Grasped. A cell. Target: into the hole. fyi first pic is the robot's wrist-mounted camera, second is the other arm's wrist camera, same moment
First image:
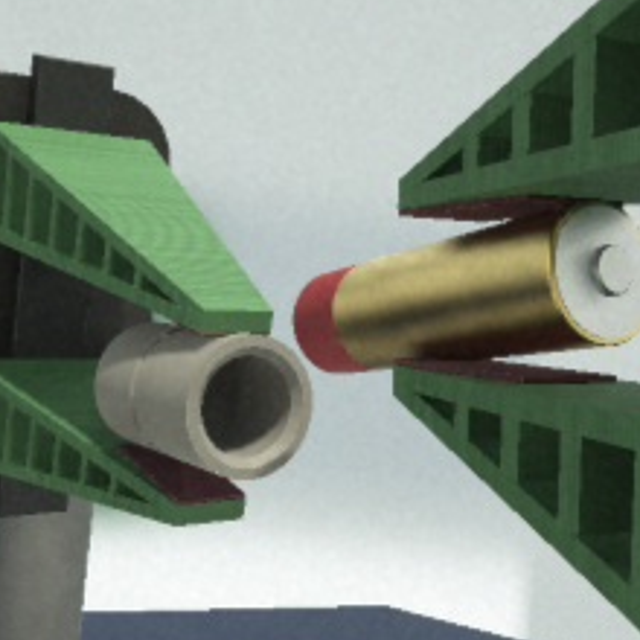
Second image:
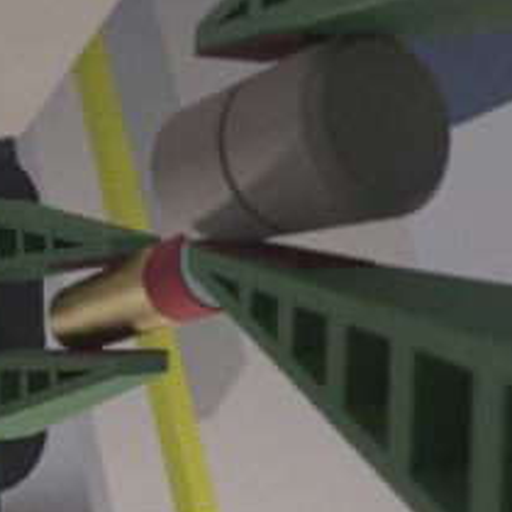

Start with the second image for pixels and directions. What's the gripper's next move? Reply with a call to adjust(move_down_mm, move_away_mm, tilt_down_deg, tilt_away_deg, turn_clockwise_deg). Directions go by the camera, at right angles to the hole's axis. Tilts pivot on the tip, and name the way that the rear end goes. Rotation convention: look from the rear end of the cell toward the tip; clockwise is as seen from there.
adjust(-13.9, -3.8, -8, 6, 0)
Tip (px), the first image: (336, 323)
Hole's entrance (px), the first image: (251, 407)
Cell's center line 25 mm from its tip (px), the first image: (446, 302)
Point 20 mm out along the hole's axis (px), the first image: (330, 427)
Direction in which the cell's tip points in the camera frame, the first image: [-0.50, 0.10, 0.86]
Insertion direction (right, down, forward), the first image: [-0.56, -0.05, 0.83]
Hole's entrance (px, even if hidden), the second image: (215, 173)
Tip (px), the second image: (215, 266)
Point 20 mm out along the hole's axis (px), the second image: (152, 192)
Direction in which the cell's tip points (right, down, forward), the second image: [0.48, -0.34, -0.81]
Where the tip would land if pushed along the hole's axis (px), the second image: (257, 261)
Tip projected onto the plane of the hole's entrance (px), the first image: (291, 318)
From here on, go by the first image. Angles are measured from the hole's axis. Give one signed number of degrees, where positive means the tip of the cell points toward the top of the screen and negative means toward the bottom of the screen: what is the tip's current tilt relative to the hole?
-8
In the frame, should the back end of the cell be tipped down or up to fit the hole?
down
